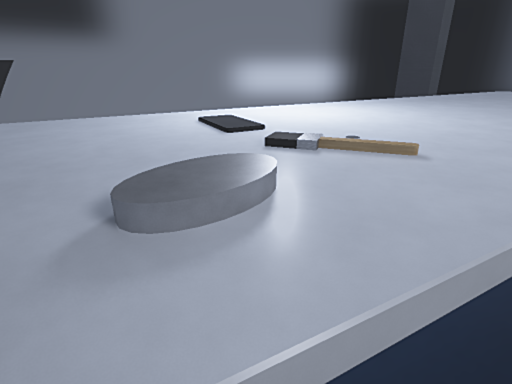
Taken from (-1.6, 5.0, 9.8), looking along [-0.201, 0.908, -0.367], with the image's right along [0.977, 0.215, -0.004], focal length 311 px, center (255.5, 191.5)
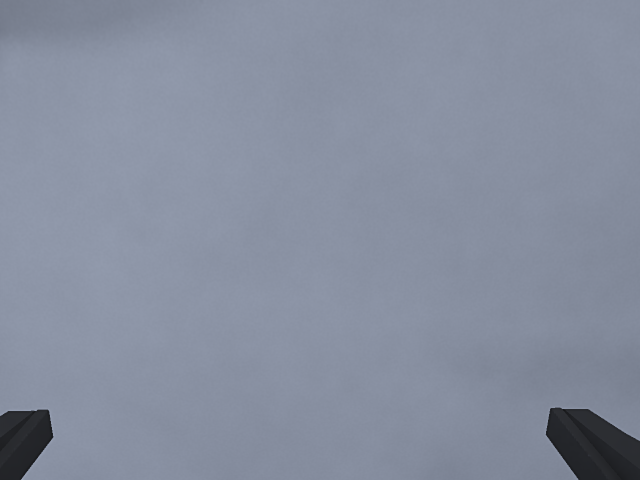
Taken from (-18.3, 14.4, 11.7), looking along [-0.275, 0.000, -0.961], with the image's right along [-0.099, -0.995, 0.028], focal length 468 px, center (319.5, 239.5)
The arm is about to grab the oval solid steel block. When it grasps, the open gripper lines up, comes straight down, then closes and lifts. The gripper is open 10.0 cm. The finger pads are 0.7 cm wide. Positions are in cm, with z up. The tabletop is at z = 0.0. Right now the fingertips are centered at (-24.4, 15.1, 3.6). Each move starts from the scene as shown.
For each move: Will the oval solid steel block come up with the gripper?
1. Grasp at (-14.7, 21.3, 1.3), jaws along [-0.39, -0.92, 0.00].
No
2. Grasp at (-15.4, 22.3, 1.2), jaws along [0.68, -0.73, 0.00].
No
